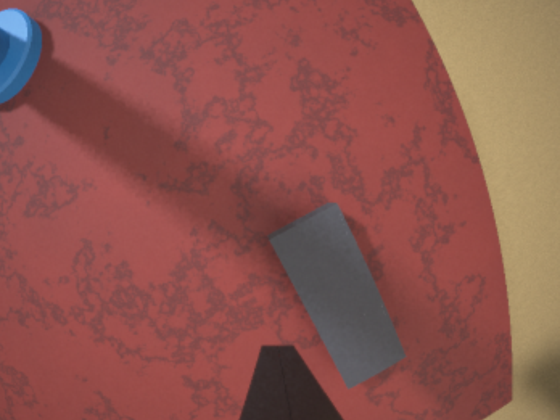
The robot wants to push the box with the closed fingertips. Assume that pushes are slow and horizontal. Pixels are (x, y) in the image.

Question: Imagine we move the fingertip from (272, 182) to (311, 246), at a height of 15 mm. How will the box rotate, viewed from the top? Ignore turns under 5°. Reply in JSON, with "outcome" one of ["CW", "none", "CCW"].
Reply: {"outcome": "none"}
